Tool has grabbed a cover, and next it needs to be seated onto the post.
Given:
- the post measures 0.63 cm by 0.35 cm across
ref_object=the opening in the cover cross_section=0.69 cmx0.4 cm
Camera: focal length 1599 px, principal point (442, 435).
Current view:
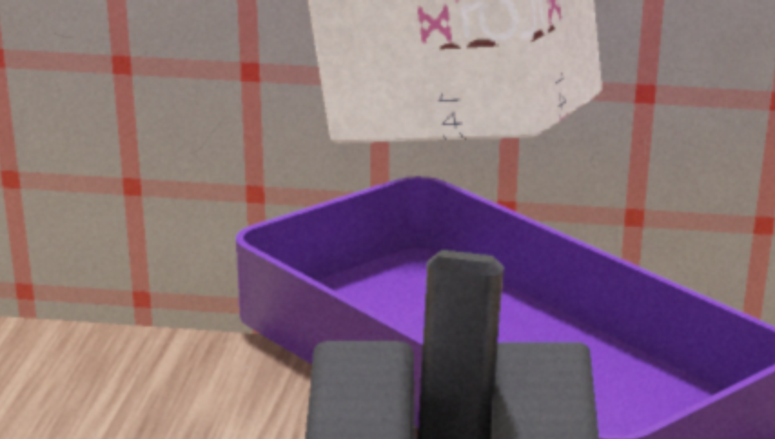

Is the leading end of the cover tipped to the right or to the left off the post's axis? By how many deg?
11 degrees right

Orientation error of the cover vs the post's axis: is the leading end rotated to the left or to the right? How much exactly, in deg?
11 degrees right

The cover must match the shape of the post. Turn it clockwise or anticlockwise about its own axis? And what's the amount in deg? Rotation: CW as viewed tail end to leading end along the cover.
14 degrees anticlockwise

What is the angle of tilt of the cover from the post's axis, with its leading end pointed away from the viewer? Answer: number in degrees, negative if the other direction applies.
-2

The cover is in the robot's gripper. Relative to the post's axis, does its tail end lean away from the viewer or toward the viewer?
Away

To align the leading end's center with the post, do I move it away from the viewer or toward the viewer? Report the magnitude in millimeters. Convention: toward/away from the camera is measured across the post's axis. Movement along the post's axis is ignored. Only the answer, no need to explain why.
3.3 mm away

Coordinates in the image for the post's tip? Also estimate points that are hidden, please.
(465, 256)

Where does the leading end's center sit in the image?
(468, 117)

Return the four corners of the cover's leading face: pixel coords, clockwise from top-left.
(325, 144), (409, 99), (606, 91), (537, 138)

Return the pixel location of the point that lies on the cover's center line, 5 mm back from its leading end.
(460, 52)

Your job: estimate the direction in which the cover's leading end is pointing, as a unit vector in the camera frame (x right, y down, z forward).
[0.13, 0.91, 0.39]

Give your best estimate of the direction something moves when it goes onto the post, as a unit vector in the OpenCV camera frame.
[-0.06, 0.90, 0.43]

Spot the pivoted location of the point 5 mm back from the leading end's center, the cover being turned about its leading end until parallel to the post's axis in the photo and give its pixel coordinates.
(472, 52)

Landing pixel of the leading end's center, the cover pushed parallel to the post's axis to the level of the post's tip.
(458, 269)

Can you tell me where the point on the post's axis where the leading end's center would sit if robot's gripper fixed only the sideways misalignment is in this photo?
(475, 107)
